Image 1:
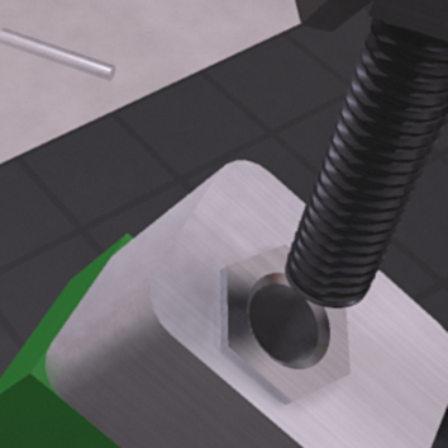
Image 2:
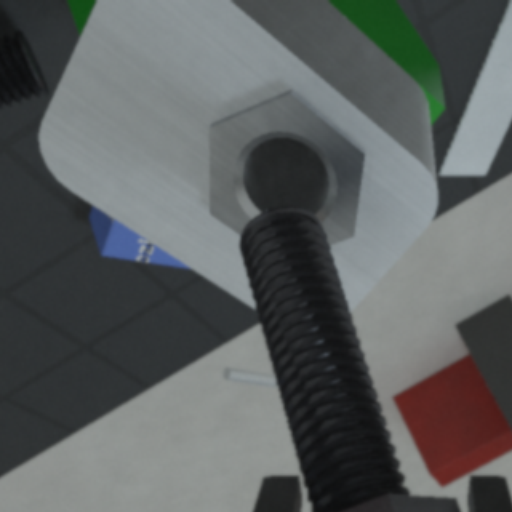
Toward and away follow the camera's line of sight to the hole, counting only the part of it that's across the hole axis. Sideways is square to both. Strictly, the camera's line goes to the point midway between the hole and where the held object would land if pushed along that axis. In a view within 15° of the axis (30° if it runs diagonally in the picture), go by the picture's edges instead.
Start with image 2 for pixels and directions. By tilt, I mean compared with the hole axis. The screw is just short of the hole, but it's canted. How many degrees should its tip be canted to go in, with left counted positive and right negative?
-23°

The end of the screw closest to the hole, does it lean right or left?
It leans left.

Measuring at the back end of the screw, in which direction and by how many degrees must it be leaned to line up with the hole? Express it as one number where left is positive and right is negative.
+23°

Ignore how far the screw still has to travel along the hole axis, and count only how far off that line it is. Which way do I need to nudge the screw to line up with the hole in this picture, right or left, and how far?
Left, 2 mm

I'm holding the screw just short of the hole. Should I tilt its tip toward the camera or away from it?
Away from the camera.

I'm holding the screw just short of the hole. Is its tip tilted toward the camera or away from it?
Toward the camera.

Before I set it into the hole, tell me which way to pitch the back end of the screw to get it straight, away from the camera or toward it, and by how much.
Toward the camera by 17°

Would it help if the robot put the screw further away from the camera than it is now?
No

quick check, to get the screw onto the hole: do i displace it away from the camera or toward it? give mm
toward the camera, 5 mm
